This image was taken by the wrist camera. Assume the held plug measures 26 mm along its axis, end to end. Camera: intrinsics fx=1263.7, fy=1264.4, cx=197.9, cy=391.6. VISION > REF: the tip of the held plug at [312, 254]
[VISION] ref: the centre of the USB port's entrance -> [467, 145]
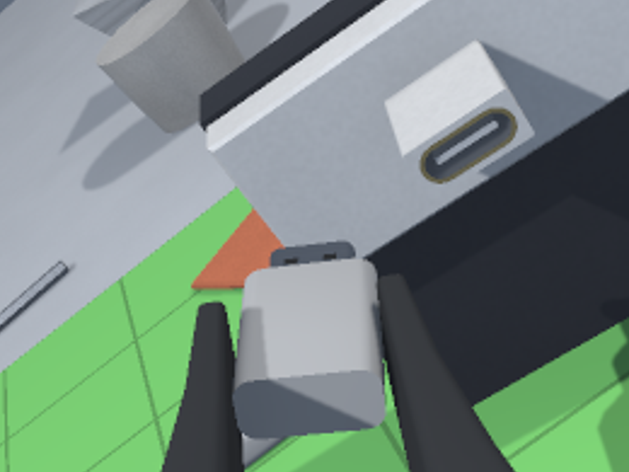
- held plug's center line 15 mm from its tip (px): [310, 333]
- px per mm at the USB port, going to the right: 10.8
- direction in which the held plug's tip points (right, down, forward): [0.09, -0.55, 0.83]
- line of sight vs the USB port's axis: 25 deg
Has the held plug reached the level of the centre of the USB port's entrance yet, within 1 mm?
no
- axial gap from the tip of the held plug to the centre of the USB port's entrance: 4.3 mm
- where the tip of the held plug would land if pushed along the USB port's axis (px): [309, 235]
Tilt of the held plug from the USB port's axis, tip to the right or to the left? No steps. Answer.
right
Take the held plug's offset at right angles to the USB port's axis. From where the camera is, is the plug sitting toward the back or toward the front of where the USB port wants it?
back
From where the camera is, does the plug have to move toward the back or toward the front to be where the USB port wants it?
front
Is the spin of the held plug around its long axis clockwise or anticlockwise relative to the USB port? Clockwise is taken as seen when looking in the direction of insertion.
clockwise
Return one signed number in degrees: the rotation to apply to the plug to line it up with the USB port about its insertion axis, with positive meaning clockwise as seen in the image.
-27
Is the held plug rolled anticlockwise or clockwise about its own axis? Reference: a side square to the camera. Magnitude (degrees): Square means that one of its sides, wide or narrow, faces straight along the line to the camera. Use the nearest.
8 deg anticlockwise
